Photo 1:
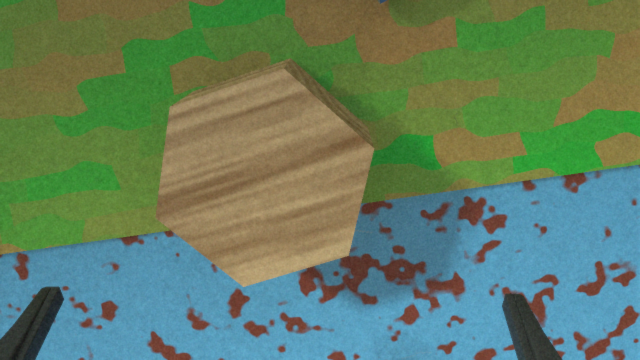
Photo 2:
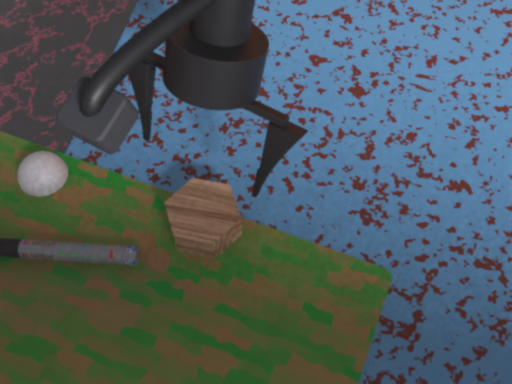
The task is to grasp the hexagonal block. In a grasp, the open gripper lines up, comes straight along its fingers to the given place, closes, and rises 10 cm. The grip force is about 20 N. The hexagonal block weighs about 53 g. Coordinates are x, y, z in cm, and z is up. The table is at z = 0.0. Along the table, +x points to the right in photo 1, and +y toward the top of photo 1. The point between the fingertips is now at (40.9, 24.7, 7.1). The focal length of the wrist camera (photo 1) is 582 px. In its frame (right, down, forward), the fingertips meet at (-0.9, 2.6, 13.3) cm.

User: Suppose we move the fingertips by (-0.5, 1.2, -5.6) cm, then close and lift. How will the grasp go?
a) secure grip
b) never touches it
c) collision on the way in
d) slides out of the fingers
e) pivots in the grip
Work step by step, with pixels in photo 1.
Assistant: Open fingertips: (120, 173) and (440, 178)
Their height above the table: 1.5 cm
Way in: clear.
The fingers overlap it by 1.7 cm from their tips.
Width at the pads: 6.0 cm
Once gripped, the pads press on it about 10° from head-on.
Weight: about 53 g
Center of mass: (267, 169)
The pads can hold that.
Answer: a
